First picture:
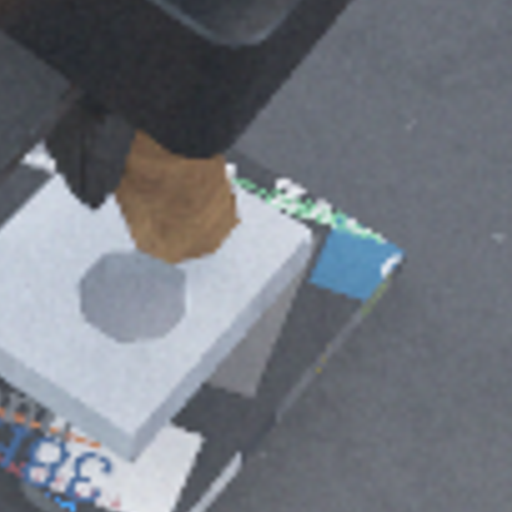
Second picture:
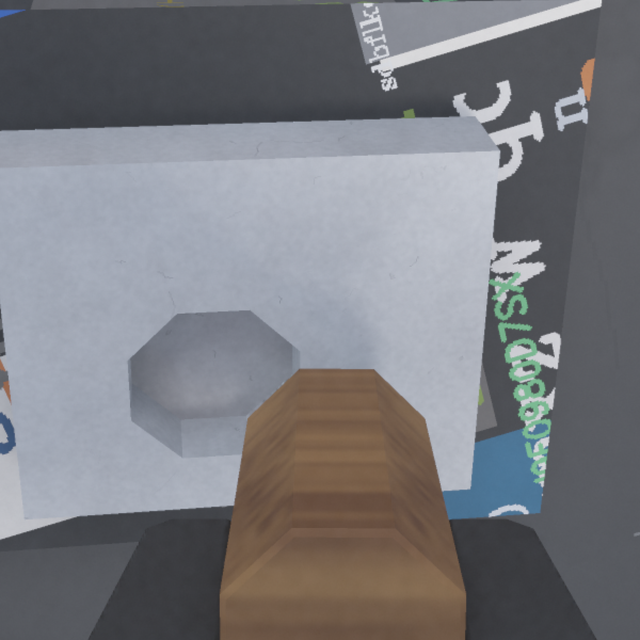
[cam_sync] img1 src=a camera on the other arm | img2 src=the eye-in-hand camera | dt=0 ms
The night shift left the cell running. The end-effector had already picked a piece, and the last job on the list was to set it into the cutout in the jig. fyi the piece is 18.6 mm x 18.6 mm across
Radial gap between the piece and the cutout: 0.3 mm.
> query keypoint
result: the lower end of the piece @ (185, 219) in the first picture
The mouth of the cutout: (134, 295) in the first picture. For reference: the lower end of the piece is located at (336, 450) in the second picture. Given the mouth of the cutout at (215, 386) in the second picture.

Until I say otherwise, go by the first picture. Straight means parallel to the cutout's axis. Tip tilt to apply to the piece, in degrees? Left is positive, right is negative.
+15°
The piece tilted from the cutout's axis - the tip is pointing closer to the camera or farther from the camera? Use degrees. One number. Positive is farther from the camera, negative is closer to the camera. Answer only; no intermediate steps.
-1
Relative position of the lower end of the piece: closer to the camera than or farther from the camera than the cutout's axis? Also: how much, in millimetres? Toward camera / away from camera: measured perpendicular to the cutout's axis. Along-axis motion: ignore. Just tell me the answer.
Farther, 9 mm
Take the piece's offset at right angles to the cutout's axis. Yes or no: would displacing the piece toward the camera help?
Yes
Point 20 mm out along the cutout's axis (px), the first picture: (136, 231)
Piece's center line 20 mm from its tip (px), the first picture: (158, 149)
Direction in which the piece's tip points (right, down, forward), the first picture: [0.20, 0.58, 0.79]
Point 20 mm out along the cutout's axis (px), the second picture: (226, 498)
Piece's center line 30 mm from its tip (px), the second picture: (341, 596)
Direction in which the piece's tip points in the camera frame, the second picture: [0.01, -0.22, 0.98]
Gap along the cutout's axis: 11 mm
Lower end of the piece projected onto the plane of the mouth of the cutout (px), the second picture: (322, 392)
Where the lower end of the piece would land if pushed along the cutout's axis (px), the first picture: (183, 254)
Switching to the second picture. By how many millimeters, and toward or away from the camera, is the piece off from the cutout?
3 mm away from the camera.
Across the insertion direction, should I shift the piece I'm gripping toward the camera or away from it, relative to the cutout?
I should shift it toward the camera.
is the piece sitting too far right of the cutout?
yes
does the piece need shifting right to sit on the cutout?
no
